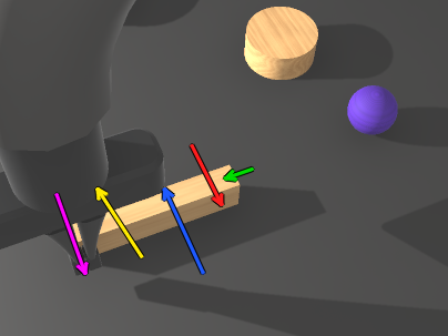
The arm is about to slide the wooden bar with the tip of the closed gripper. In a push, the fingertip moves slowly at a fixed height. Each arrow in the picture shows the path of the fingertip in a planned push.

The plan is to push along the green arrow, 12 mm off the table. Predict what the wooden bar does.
It slides along with almost no turn.
